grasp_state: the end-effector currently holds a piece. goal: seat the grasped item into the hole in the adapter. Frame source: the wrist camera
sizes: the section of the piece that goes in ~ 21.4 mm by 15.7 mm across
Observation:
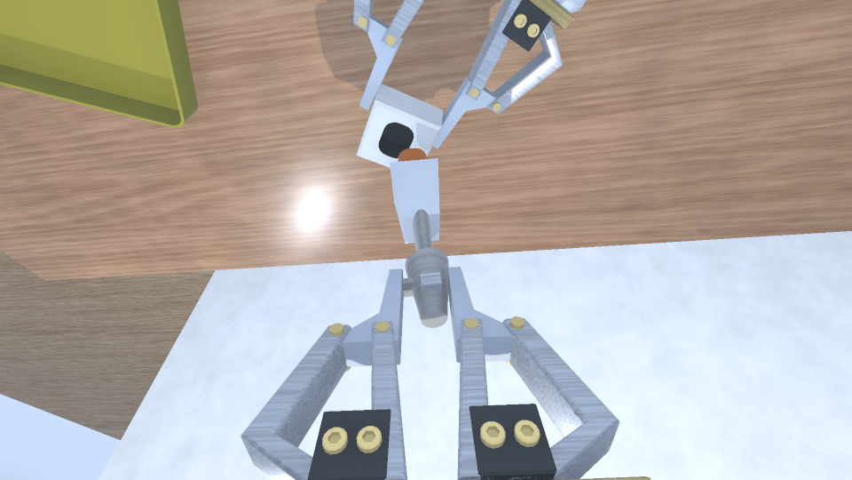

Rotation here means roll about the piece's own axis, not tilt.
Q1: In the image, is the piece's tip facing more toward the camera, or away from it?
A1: Away
